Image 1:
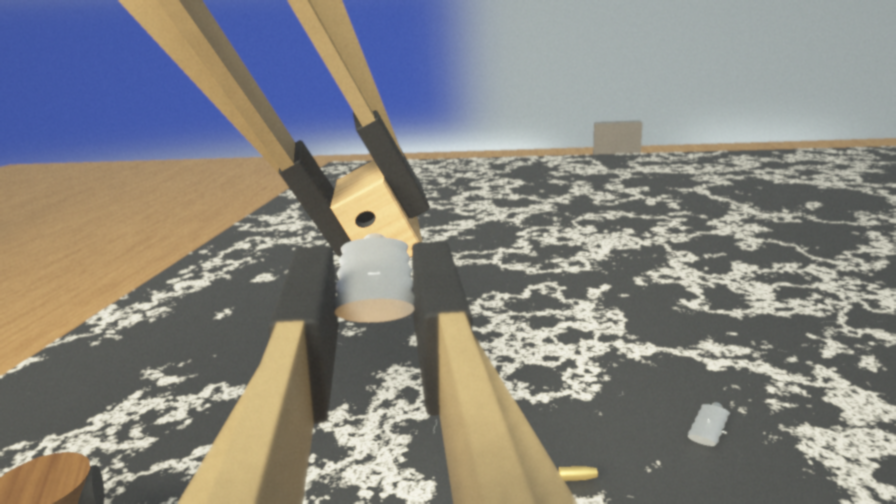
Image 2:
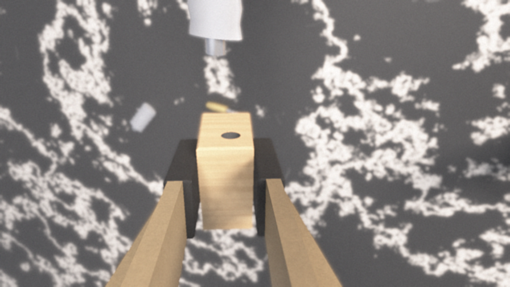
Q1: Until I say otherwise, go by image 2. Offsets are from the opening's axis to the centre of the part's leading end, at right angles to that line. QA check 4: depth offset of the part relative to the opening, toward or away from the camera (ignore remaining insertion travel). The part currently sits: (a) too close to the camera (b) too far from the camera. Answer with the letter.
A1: a
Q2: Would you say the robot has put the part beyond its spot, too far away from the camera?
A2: No
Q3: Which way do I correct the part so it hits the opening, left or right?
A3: right
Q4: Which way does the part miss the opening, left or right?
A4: left
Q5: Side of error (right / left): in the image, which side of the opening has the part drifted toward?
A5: Left
